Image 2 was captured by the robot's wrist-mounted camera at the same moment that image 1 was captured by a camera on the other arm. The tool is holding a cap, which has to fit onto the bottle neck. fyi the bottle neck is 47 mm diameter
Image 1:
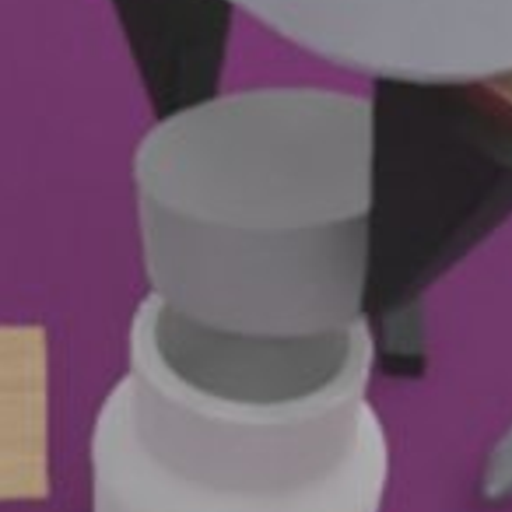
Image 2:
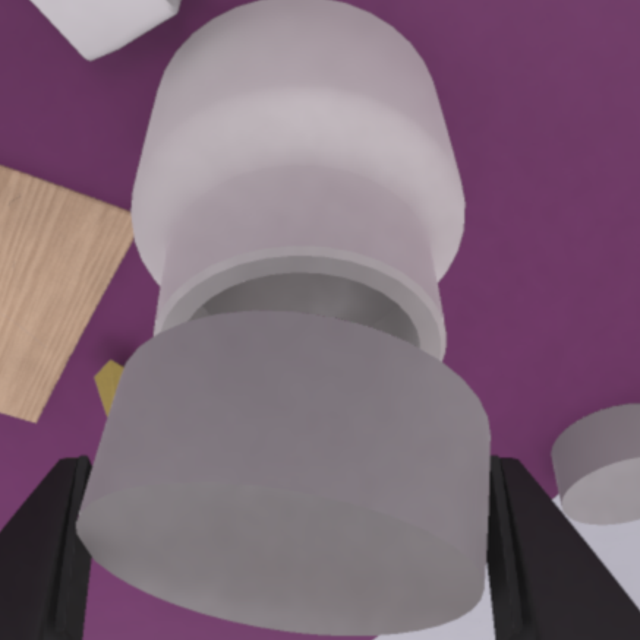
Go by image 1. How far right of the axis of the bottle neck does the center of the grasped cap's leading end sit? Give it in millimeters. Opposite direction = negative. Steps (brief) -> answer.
Leading end at (284, 254), bottle neck at (252, 334)
Gap along the axis ≈ 17.6 mm
Pushed straight on, it lands at (276, 323)
Its miss has a component of 22.3 px right
Scale that way ≈ 5.1 px/mm
Offset = 22.3 / 5.1 = 4.4 mm
So: +4.4
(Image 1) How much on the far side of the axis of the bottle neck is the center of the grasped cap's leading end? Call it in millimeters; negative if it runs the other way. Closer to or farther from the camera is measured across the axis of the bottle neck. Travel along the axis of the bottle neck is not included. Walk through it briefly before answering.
Image 1: leading end at (284, 254), bottle neck at (252, 334)
Image 2: leading end at (301, 429), bottle neck at (299, 358)
Let g be the gap along the axis, d the offset away from image 1's camera, and s the offset to the right in image 1
s ≈ 4.4 mm
In image 1 it looks 15.7 mm out along the axis: 0.75 g + 0.66 d - 0.01 s = 15.7
In image 2 it looks 10.0 mm out along the axis: 0.78 g - 0.43 d - 0.46 s = 10.0
Solving: g = 17.6 mm, d = 3.9 mm
So: +3.9
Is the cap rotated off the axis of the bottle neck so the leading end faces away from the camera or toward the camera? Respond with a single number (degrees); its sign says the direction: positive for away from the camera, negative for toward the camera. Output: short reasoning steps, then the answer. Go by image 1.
Leading end at (284, 254)
20 mm back along its center line: (280, 161)
If it were straight, that would be at (295, 166)
The difference has a component of 4.6 px away from the camera
At about 3.08 px/mm, that's 4.6 / 3.08 = 1.5 mm
Its rear end leans asin(1.5 / 20) = 4° that way, so its leading end points toward the camera
So: -4
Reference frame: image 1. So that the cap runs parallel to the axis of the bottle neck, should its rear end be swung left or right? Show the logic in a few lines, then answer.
Leading end at (284, 254)
20 mm back along its center line: (280, 161)
If it were straight, that would be at (295, 166)
The difference has a component of 15.9 px left
At about 5.6 px/mm, that's 15.9 / 5.6 = 2.8 mm
Its rear end leans asin(2.8 / 20) = 8° that way, so its leading end points right
So: Right
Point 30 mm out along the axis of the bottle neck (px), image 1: (266, 210)
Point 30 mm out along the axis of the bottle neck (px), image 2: (301, 528)
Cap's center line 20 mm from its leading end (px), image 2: (279, 563)
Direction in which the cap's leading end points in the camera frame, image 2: [0.15, -0.87, 0.47]
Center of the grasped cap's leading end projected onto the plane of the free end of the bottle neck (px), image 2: (300, 334)
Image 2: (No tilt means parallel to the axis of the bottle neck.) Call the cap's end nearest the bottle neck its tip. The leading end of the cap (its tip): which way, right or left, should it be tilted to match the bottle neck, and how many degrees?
Left, 9°
